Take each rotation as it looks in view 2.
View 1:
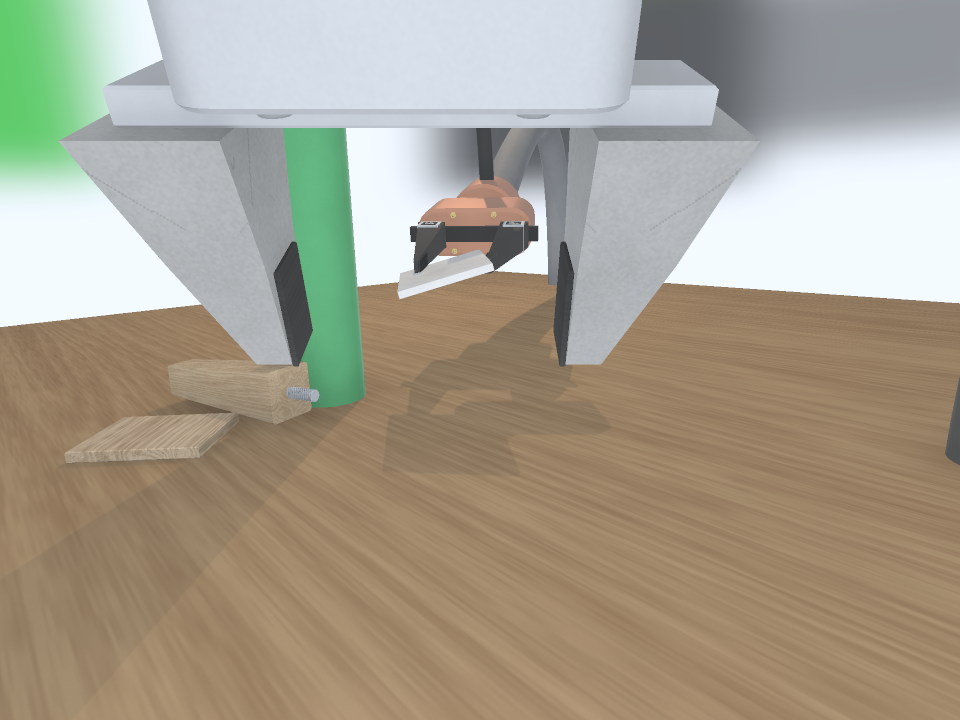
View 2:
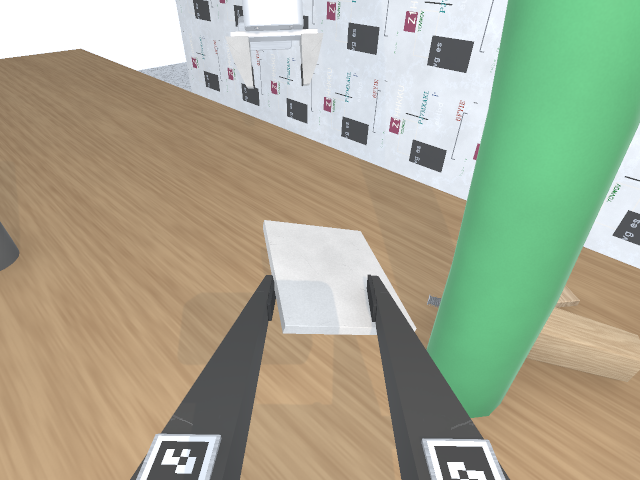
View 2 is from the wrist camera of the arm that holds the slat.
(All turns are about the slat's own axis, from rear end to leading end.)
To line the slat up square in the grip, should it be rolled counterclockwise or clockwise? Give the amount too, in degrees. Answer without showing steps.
counterclockwise, 15 degrees

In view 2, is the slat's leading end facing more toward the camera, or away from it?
away
